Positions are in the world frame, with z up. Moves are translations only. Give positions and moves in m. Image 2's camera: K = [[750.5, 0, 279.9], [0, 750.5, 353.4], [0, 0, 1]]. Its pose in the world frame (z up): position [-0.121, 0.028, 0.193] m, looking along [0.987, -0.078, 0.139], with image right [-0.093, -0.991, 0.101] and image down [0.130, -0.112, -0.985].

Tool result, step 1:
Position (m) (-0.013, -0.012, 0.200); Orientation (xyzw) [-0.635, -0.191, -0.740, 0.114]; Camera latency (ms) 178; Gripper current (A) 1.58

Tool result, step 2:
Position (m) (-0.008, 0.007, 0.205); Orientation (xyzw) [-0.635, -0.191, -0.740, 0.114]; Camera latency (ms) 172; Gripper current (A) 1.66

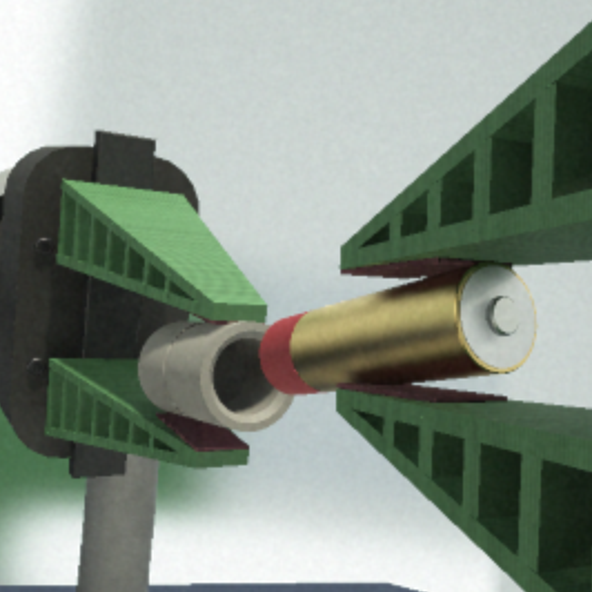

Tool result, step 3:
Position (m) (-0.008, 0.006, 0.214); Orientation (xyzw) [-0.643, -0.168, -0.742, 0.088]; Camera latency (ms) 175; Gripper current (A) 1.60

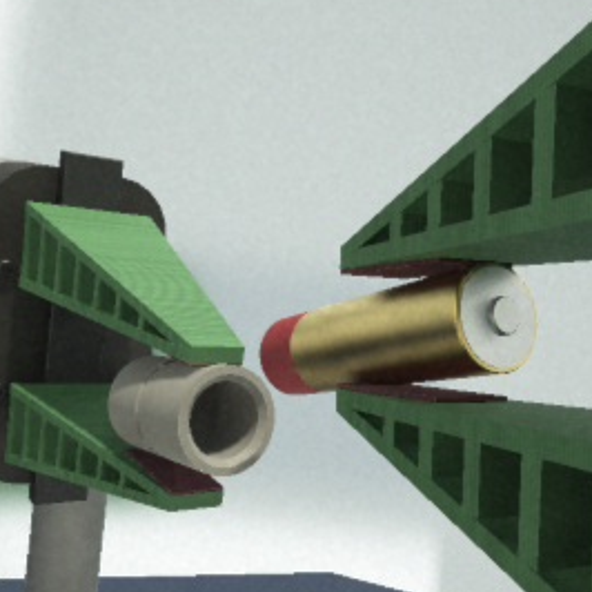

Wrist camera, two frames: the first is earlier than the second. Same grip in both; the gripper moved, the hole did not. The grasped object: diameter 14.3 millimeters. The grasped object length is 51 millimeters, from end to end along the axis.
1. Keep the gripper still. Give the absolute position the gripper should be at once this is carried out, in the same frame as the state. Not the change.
(-0.008, 0.006, 0.214)

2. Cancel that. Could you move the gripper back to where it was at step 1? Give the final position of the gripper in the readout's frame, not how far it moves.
(-0.013, -0.012, 0.200)
